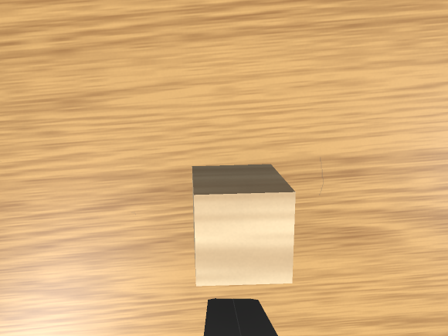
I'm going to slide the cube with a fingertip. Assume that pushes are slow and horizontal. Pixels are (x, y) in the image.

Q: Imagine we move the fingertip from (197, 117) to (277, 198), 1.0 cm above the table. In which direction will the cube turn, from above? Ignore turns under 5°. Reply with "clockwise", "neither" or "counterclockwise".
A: clockwise
